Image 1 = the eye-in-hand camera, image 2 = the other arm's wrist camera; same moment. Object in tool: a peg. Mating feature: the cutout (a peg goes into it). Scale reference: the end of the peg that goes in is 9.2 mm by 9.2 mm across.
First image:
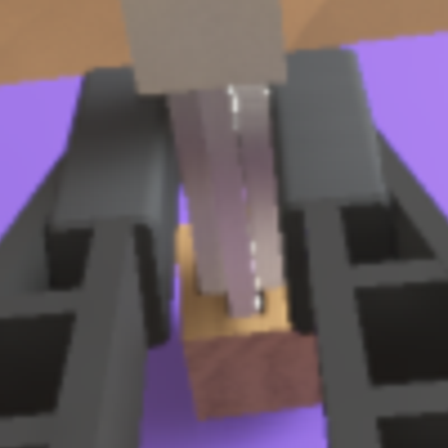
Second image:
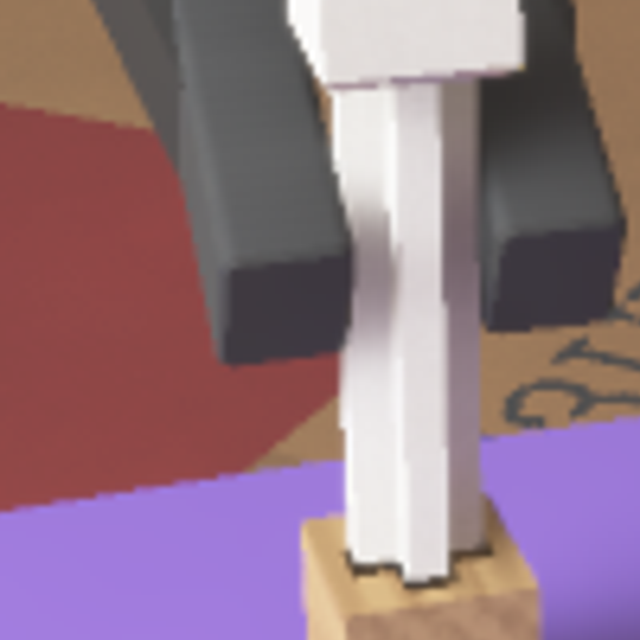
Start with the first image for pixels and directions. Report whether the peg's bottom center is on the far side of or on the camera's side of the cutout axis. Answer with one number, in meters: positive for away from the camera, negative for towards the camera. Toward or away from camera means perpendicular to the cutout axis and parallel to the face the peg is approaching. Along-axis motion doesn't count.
-0.0008
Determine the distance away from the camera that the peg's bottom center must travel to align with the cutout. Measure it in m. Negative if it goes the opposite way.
+0.0008
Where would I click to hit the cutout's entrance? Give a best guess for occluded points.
(243,273)
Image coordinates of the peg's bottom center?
(243,278)
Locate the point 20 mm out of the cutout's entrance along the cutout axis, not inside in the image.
(227,157)
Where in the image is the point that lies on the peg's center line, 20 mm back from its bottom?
(227,163)
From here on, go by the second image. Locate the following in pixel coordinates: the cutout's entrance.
(418,552)
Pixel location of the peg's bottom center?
(415,545)
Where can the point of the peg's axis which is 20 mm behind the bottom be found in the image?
(408,295)
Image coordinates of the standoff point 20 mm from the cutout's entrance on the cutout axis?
(411,301)
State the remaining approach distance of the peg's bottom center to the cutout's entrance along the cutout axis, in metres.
0.0002 m
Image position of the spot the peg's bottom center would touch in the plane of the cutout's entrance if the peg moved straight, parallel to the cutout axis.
(415,547)
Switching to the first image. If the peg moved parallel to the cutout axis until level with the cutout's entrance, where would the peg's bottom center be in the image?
(243,279)
